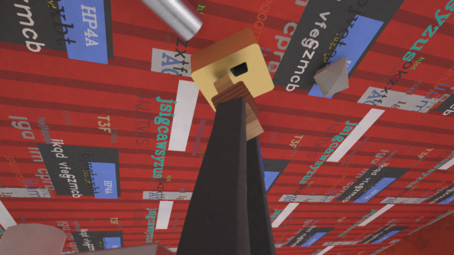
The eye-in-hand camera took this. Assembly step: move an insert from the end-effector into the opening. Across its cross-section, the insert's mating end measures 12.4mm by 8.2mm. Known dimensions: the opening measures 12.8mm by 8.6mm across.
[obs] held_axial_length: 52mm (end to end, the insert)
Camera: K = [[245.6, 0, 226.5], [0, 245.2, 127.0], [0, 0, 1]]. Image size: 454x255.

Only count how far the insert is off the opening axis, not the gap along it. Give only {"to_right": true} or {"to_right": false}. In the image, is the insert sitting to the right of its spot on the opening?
{"to_right": false}
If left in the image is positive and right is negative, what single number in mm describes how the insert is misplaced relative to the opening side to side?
+14 mm
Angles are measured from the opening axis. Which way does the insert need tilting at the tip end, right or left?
Right
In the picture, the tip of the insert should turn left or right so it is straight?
right
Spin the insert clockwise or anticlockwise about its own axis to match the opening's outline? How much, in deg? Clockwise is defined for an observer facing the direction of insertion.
clockwise, 1 degree
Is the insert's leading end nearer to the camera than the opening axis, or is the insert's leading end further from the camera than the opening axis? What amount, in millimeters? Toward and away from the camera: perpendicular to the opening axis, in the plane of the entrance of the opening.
further, 3 mm
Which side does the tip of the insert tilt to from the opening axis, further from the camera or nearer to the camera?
nearer
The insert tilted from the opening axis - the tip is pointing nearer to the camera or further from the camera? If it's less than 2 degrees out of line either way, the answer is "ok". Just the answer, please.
nearer
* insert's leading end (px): (222, 82)
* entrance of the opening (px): (239, 69)
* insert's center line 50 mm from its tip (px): (248, 129)
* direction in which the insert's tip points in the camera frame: [-0.32, -0.68, 0.66]
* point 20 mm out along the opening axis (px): (244, 86)
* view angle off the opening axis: 34 degrees
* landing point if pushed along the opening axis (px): (221, 78)
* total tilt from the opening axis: 12 degrees
